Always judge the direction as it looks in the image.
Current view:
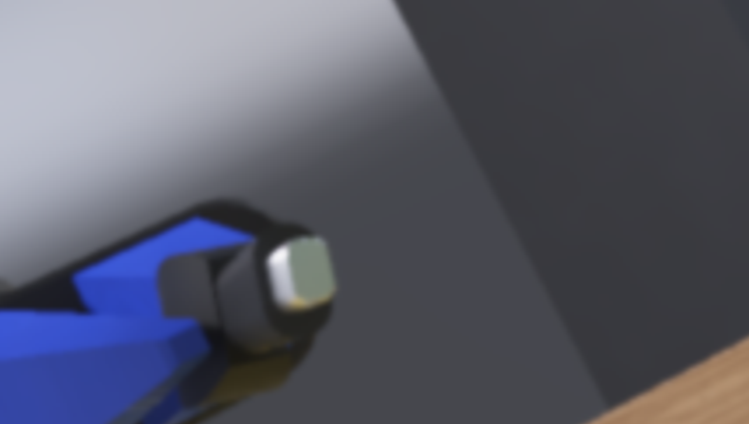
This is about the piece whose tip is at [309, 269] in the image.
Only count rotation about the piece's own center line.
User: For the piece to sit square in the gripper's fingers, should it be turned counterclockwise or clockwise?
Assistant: counterclockwise

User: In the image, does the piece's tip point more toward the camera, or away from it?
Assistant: toward
